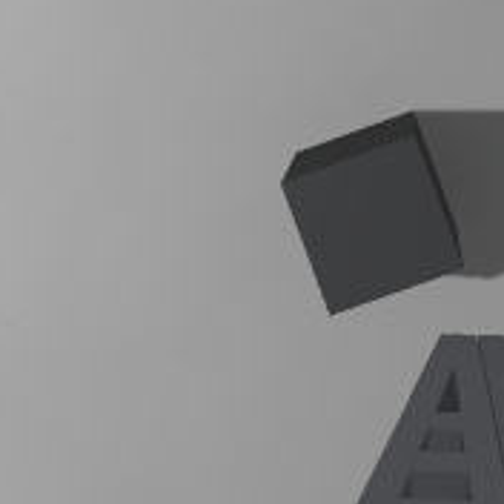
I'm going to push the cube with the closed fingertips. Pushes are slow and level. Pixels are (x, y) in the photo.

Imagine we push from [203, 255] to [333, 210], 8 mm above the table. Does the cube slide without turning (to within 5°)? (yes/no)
yes
